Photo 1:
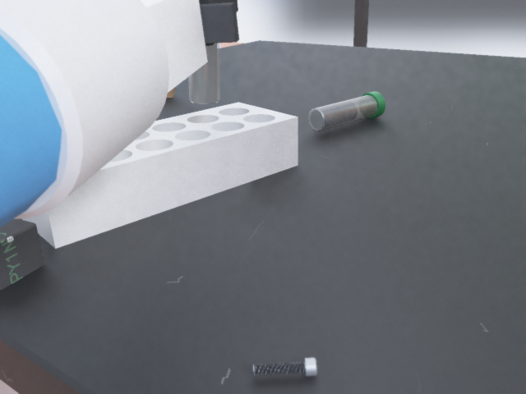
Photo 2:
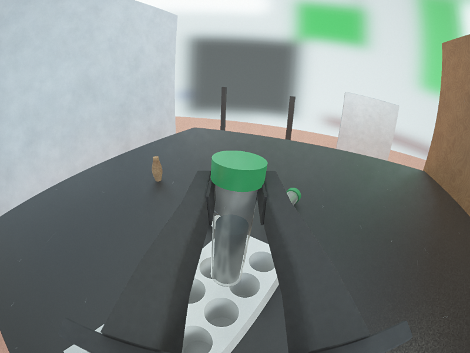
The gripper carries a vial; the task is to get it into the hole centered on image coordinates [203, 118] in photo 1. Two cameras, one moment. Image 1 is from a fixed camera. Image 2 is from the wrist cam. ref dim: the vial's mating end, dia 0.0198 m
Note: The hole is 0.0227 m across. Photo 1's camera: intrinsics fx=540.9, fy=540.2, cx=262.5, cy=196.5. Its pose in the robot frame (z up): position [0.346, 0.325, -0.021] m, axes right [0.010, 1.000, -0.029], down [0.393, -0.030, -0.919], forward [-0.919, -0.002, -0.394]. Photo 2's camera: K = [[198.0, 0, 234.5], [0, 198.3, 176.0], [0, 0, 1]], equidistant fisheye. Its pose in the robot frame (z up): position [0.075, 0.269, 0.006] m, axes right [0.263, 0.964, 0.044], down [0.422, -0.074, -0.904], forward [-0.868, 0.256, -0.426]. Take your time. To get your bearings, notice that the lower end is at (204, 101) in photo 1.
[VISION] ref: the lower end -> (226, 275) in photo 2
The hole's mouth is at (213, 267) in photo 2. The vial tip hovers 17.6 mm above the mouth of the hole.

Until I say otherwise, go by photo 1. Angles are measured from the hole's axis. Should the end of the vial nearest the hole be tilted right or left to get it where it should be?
right
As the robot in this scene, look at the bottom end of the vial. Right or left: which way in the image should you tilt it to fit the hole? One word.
right
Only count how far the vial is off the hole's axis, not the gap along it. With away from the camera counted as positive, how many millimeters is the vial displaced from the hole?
-22 mm
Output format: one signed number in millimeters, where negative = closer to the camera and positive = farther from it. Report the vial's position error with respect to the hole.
-22
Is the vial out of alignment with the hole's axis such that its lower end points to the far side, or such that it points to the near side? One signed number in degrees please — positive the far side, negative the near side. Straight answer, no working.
0
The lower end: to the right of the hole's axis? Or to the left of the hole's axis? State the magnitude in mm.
2 mm right
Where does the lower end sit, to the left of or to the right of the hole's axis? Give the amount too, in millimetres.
2 mm right
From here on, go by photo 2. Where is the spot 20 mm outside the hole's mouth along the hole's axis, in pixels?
(213, 250)
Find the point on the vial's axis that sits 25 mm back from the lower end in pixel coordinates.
(229, 248)
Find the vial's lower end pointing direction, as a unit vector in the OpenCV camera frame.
[-0.10, 0.91, 0.41]
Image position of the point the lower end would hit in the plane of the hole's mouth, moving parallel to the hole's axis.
(225, 289)
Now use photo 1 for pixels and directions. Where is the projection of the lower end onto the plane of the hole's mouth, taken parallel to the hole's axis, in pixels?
(206, 127)
